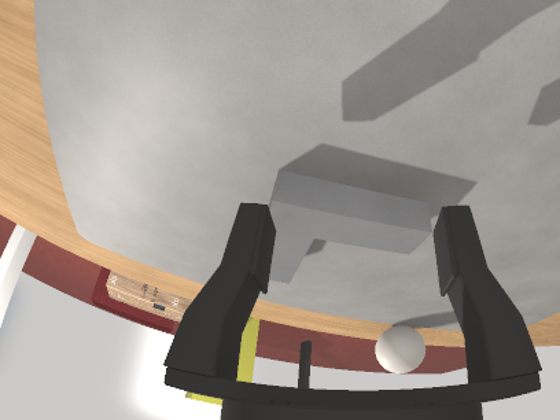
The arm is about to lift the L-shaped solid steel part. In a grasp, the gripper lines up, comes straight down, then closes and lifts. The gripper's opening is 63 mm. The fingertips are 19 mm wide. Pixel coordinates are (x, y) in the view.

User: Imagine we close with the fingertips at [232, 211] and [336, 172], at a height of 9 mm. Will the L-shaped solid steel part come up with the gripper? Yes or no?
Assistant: No
